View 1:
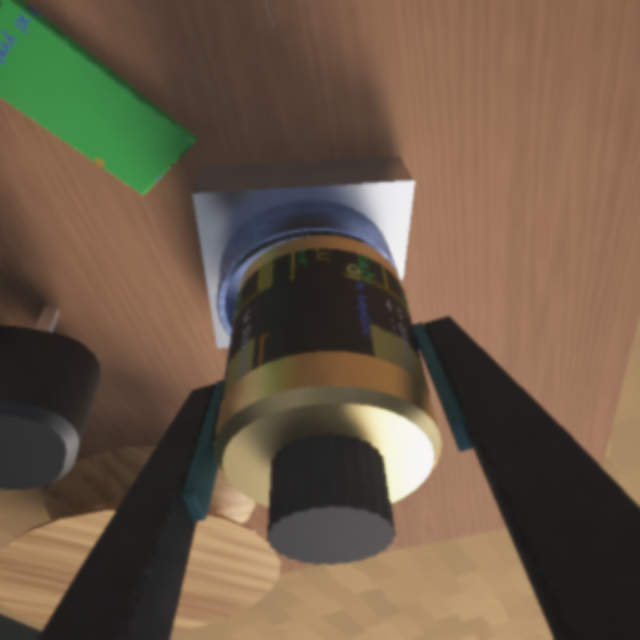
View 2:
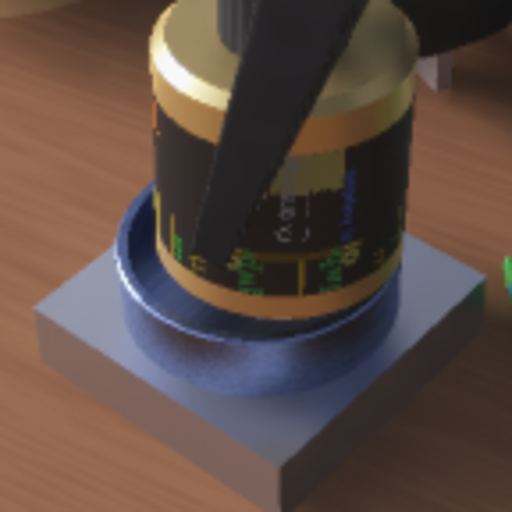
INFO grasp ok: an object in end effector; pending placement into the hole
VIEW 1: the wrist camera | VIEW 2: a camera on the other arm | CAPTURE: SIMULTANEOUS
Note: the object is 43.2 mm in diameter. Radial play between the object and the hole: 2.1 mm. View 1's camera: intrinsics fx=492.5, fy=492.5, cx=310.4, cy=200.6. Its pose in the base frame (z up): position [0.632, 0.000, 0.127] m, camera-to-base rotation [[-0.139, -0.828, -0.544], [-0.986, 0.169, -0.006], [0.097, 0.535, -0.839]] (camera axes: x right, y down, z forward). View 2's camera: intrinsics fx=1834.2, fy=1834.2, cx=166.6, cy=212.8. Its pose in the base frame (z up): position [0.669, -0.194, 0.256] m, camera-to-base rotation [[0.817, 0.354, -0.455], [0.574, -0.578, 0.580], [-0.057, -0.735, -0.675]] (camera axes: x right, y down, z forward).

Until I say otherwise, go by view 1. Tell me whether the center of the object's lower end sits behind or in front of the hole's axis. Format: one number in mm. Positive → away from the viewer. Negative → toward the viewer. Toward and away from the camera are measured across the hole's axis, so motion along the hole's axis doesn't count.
-6.7
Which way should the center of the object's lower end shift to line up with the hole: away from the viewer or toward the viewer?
away
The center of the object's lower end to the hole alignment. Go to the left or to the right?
left
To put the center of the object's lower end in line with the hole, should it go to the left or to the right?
left
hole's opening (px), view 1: [311, 304]
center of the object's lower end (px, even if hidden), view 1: [320, 295]
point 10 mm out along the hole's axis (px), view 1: [314, 332]
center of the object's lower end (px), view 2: [279, 245]
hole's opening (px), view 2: [257, 238]
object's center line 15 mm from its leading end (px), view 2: [281, 177]
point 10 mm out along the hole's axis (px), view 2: [256, 197]
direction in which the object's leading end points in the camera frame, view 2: [0.02, 0.79, 0.62]
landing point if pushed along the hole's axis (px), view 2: [279, 261]
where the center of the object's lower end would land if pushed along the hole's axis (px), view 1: [318, 285]
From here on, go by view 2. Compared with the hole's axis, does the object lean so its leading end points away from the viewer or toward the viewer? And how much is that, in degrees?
toward, 4°
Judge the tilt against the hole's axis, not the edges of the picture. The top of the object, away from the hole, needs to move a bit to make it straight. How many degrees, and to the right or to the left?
2° to the left
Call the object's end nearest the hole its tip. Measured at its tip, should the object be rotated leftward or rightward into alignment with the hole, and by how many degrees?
Rightward, 2°
